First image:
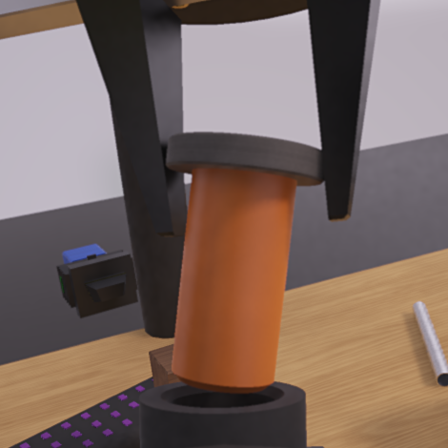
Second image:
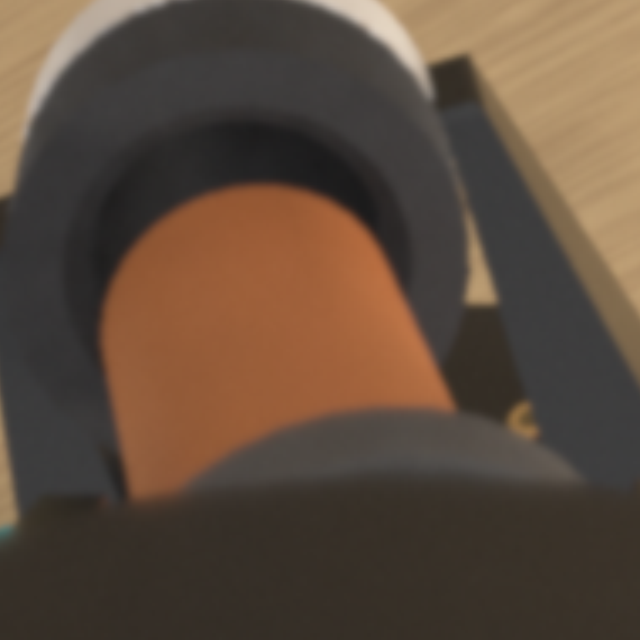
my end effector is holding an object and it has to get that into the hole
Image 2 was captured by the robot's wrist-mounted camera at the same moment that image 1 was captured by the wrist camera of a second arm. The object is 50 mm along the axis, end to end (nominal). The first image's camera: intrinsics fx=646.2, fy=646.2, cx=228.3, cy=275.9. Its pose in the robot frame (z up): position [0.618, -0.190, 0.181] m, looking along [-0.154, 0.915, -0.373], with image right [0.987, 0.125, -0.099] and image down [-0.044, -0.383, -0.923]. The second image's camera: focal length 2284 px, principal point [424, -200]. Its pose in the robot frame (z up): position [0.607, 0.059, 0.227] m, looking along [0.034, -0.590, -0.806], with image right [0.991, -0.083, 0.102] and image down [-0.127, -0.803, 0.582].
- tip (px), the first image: [222, 381]
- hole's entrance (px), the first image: [222, 393]
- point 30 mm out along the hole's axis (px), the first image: [219, 255]
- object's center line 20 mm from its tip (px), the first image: [232, 288]
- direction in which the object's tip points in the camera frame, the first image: [-0.11, 0.99, 0.06]
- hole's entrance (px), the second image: [238, 270]
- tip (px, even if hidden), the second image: [246, 312]
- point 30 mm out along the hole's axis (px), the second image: [245, 483]
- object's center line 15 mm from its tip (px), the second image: [279, 411]
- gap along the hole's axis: 3.0 mm
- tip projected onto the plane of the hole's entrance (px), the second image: [245, 294]
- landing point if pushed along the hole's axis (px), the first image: [222, 395]
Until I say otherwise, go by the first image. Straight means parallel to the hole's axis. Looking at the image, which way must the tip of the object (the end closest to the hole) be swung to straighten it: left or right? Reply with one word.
right
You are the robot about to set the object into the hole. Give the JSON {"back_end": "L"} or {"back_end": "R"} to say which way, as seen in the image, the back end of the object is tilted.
{"back_end": "R"}
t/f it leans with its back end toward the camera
true
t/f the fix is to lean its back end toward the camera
false
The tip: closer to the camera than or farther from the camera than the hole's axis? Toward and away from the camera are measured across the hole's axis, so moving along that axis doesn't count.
closer
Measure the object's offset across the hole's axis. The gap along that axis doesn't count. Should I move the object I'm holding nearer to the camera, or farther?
I should move it farther.
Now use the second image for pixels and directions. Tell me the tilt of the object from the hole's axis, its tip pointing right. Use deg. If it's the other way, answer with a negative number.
-8
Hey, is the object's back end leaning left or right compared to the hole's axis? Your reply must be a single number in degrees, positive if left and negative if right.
-8
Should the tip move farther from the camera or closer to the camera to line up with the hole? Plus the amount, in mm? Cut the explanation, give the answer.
2.0 mm closer
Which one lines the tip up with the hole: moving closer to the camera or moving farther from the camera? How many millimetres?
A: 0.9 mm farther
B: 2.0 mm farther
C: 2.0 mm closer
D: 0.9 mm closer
C
